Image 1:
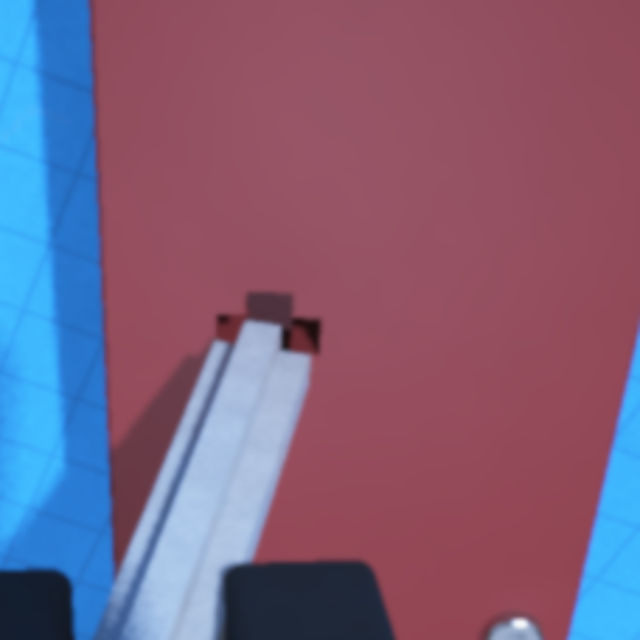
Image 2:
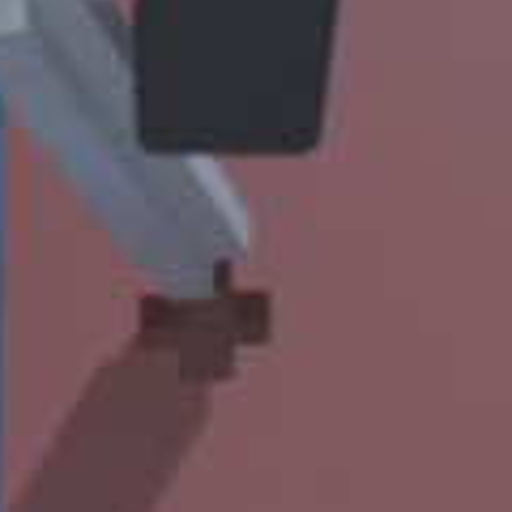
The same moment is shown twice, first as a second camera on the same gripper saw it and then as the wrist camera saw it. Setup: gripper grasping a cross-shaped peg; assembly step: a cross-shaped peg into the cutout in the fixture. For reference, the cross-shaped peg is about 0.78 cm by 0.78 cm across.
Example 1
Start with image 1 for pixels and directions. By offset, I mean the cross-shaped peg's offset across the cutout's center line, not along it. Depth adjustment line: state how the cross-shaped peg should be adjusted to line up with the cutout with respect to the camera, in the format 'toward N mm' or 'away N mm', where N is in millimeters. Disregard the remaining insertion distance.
away 2.7 mm
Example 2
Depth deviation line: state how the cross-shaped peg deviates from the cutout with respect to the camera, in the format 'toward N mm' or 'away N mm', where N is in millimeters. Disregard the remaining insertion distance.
toward 2.7 mm
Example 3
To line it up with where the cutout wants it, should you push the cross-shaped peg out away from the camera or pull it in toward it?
Push out
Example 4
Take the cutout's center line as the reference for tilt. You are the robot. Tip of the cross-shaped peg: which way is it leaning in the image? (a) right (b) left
a
